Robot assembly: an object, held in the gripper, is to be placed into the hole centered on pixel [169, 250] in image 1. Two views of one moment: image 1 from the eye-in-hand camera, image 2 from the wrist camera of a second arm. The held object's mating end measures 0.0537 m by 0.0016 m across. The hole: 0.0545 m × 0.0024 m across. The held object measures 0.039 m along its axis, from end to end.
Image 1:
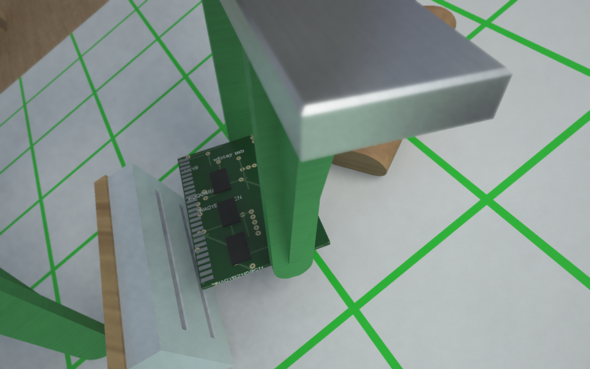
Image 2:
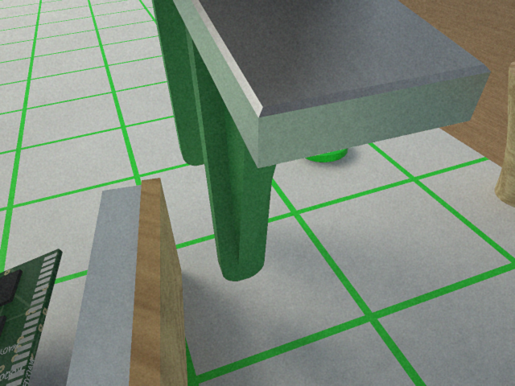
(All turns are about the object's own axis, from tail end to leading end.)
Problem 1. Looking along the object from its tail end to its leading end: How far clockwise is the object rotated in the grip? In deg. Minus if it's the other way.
-2
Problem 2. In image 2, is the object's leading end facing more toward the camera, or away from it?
toward
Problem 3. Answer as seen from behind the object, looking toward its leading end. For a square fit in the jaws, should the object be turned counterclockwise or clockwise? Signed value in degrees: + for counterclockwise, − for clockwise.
-2
